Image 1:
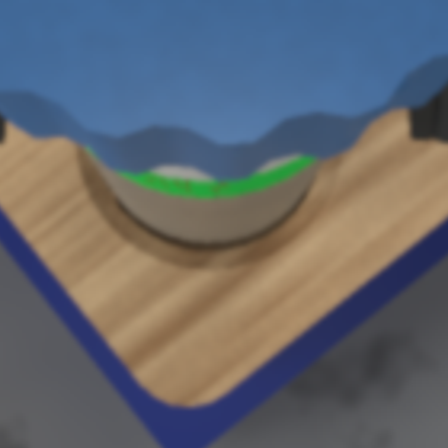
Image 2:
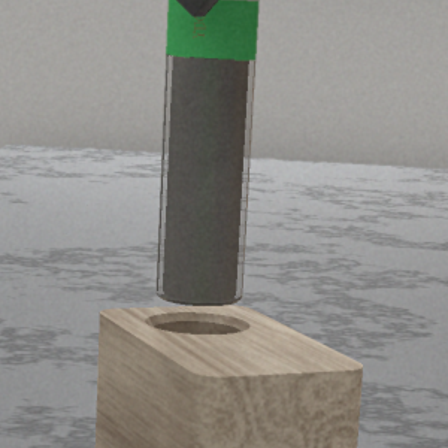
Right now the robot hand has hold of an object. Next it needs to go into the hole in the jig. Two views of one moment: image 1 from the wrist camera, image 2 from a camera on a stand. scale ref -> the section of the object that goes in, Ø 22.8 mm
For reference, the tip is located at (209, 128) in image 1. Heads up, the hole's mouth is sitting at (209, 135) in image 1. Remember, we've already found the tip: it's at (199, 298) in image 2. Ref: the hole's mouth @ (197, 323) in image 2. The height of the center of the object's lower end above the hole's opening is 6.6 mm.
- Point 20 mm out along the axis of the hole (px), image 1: (209, 113)
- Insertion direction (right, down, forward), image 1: [0.02, 0.06, 1.00]
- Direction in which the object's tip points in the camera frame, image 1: [0.02, 0.06, 1.00]
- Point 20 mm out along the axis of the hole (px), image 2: (201, 248)
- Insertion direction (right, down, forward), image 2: [-0.06, 0.97, 0.24]
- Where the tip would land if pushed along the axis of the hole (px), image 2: (197, 323)
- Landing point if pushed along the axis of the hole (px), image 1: (209, 135)
